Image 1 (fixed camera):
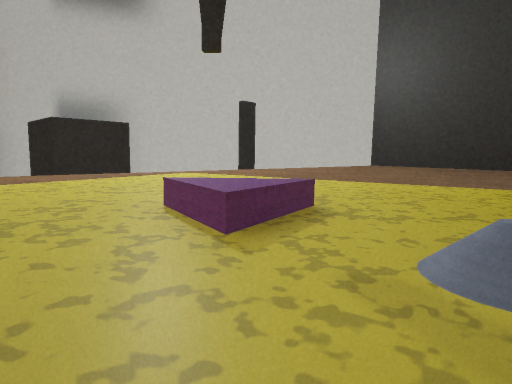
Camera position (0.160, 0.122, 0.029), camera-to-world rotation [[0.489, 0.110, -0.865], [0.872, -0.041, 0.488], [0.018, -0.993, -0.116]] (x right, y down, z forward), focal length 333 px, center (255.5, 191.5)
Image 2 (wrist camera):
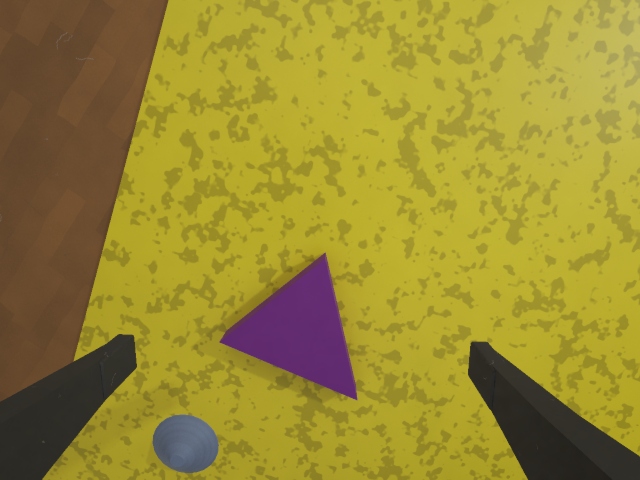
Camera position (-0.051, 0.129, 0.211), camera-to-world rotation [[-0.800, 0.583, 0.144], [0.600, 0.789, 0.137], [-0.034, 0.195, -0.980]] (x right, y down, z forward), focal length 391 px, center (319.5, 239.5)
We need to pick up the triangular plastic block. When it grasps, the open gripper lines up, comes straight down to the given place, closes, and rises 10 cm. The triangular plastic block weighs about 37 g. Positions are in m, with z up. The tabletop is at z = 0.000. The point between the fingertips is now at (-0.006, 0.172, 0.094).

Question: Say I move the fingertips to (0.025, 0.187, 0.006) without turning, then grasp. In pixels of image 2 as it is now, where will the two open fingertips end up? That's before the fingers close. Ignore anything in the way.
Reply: (190, 327) and (382, 331)

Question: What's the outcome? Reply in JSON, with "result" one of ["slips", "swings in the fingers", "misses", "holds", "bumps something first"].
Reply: {"result": "holds"}

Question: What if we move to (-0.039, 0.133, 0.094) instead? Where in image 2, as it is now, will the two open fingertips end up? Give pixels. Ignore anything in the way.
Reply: (129, 197) and (490, 200)

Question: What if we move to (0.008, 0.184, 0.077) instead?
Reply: (151, 373) and (438, 380)

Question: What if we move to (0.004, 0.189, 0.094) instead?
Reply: (147, 406) and (470, 414)

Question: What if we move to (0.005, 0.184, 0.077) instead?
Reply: (157, 369) and (444, 376)

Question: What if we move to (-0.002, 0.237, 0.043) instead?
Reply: (272, 408) and (500, 414)

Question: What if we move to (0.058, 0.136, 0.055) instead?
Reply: (16, 327) and (262, 332)
